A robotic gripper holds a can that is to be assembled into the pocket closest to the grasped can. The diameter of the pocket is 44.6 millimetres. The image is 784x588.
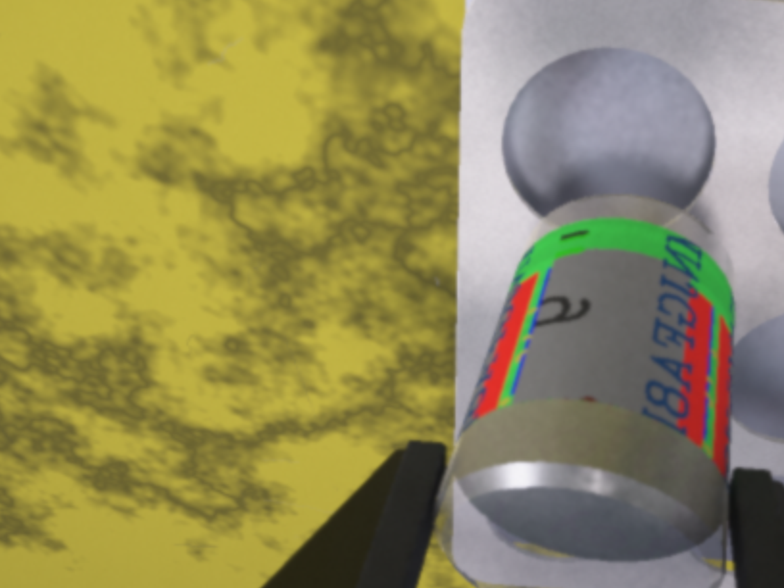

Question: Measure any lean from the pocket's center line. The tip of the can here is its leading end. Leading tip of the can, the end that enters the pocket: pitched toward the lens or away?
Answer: Toward the lens
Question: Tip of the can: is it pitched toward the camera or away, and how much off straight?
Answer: Toward, 8°
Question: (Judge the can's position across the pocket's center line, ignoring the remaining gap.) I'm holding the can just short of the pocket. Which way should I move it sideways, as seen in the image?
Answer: Left.
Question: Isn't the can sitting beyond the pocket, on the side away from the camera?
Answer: Yes
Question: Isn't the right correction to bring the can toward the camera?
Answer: Yes
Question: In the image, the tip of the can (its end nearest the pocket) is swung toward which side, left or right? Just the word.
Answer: right
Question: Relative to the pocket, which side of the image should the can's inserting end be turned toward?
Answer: Left
